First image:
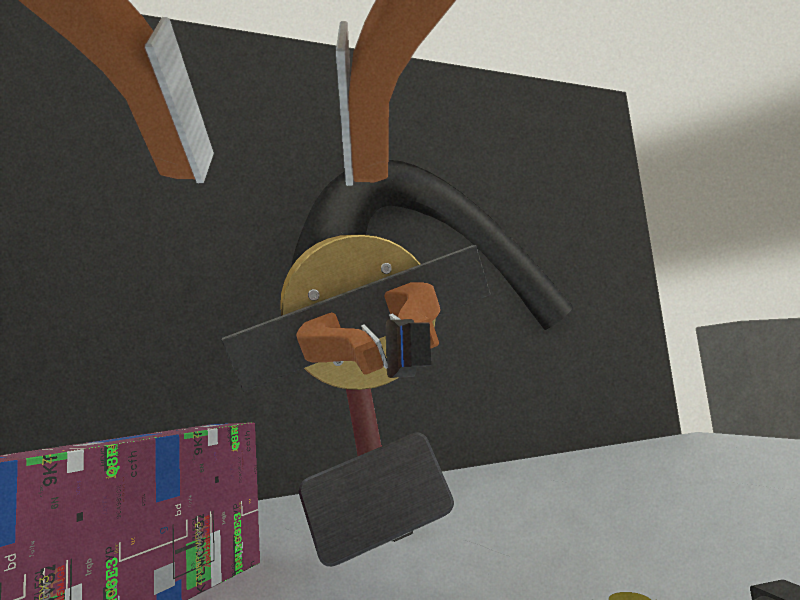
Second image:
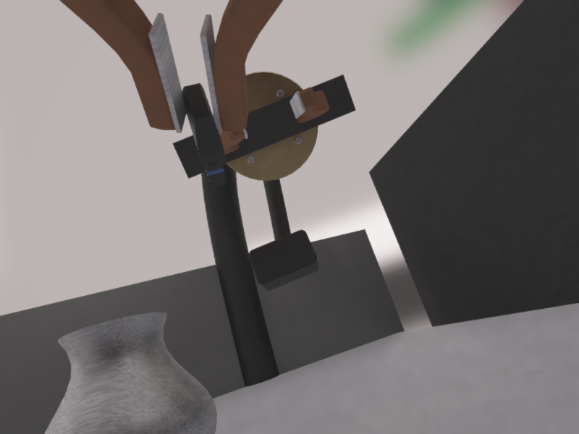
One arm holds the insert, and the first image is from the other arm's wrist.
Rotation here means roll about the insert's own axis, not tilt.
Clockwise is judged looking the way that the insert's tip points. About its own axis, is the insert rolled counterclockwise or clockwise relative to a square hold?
counterclockwise
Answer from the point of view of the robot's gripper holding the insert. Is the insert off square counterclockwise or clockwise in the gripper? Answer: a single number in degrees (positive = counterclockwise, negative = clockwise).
+20
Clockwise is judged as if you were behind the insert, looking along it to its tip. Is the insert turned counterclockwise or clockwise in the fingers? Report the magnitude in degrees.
counterclockwise, 20°
